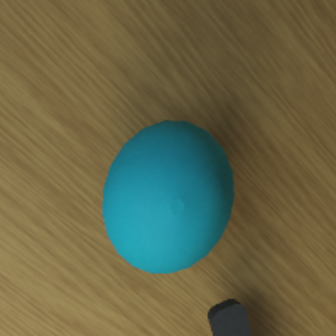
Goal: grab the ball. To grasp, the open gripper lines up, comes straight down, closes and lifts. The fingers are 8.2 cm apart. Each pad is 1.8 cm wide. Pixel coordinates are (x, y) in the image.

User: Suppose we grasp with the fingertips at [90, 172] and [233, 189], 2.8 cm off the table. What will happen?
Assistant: It's held firmly, and lifts cleanly.
